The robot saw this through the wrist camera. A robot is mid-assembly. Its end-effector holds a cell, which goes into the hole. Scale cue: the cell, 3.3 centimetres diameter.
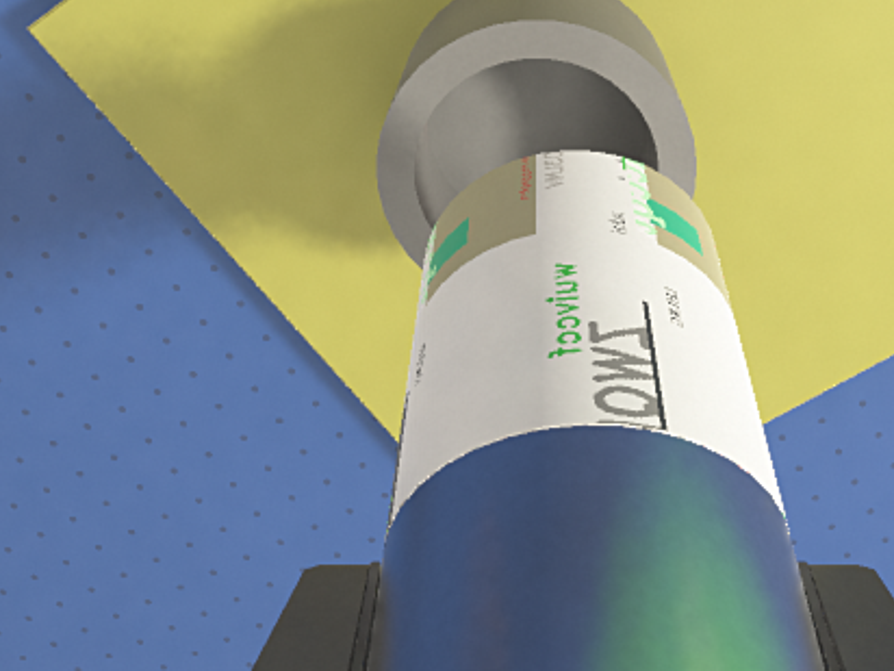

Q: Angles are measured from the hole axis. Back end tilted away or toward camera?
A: away
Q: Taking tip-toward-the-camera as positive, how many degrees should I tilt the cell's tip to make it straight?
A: -9 degrees
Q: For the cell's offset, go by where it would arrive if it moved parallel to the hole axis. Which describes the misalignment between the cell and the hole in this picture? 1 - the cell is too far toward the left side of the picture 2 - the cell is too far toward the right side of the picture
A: 2
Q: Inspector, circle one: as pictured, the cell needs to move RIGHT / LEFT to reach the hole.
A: Left
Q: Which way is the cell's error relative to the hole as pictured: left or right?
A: Right
